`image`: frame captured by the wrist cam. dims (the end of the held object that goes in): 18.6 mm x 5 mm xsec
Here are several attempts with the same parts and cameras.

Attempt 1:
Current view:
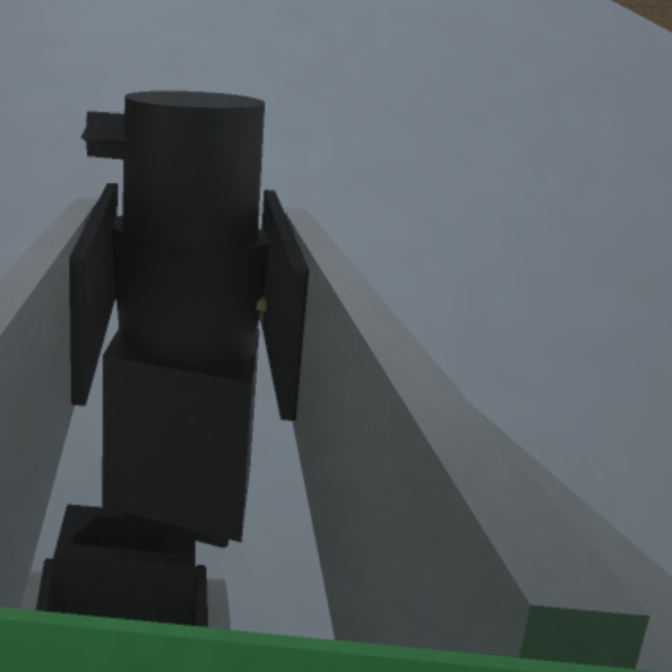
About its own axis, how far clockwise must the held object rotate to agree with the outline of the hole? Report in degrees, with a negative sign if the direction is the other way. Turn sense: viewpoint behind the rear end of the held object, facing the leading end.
-11

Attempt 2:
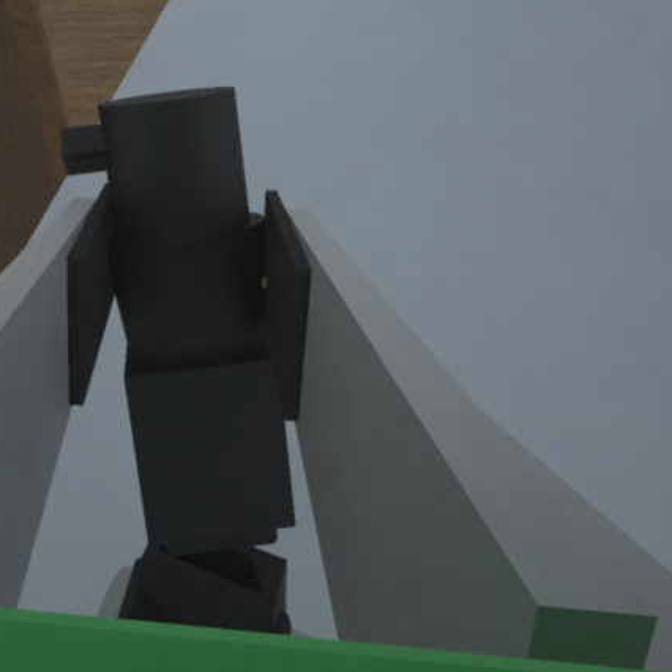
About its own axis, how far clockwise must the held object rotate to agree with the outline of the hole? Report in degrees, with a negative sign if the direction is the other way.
26

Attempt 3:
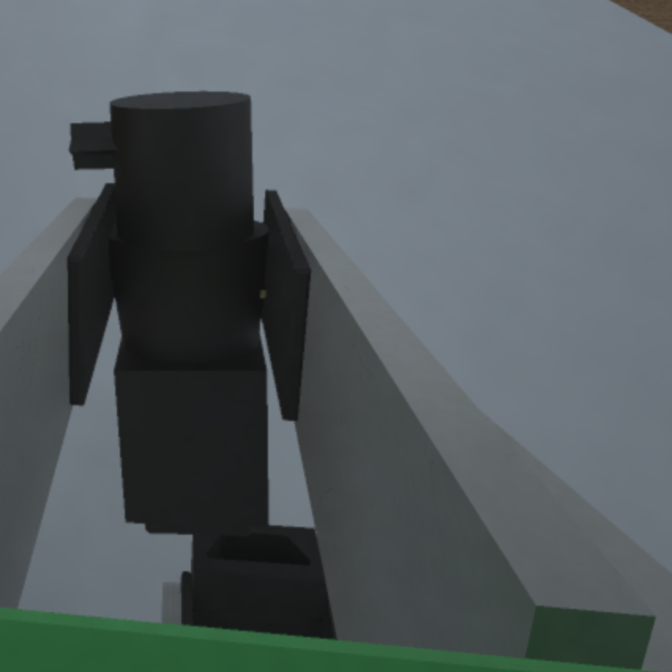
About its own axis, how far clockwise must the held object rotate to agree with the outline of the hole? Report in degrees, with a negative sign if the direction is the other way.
-1

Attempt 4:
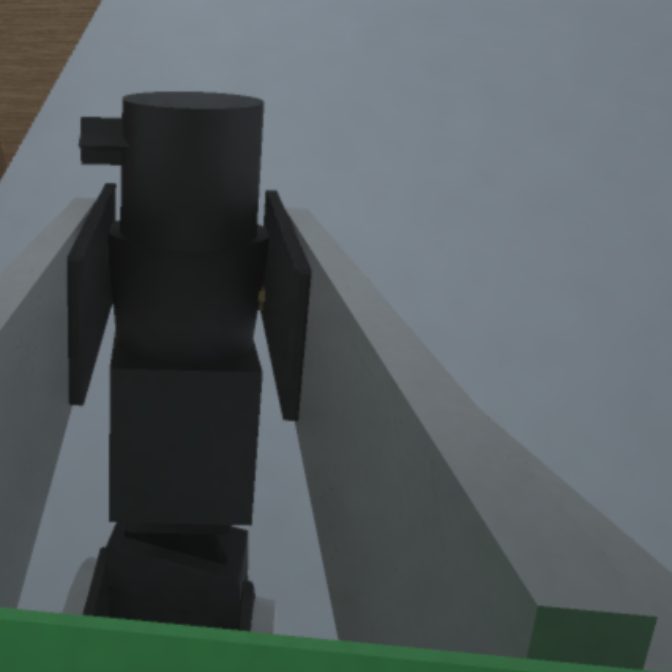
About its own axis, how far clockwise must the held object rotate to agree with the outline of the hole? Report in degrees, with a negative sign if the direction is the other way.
17

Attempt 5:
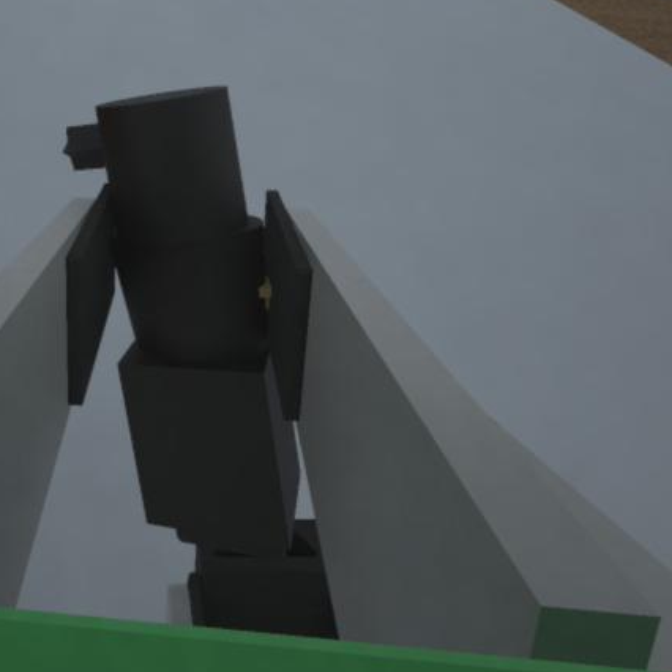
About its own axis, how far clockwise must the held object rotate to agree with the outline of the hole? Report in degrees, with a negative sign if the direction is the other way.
-21

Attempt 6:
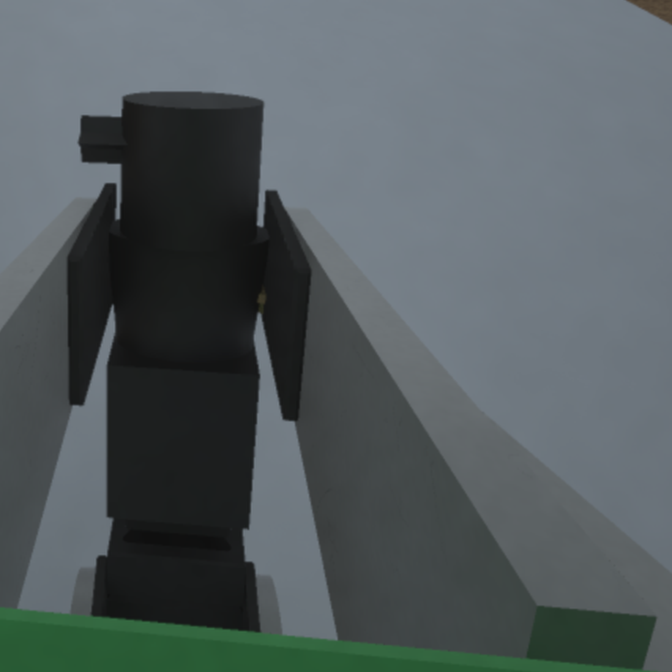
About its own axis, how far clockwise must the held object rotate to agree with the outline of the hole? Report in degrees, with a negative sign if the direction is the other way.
0

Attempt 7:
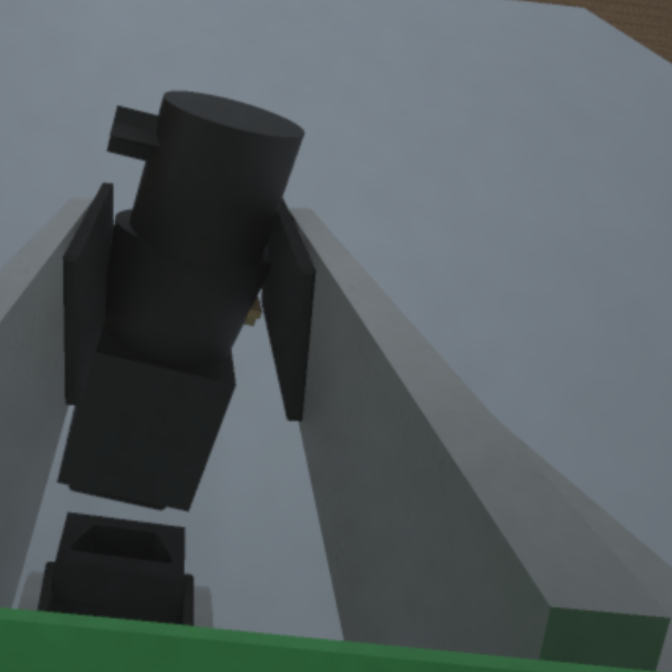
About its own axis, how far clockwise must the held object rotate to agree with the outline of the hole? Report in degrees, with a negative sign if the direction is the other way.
3

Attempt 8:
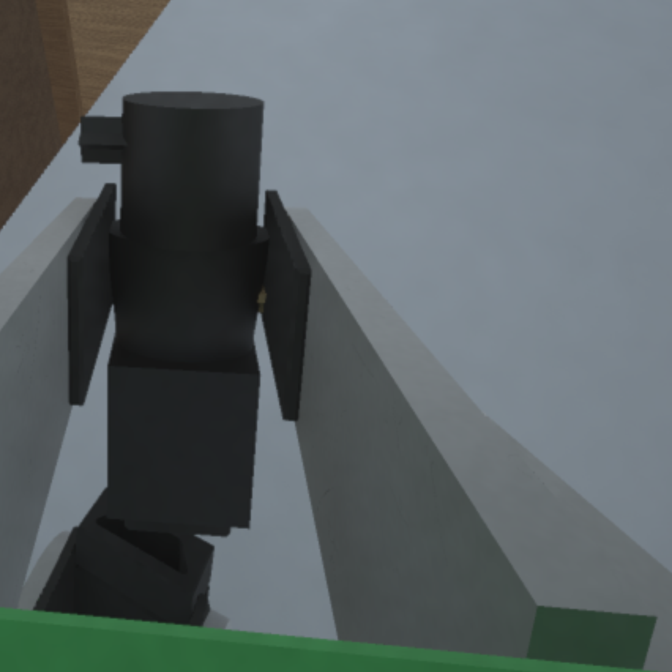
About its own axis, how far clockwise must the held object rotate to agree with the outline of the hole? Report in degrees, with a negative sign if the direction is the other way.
24
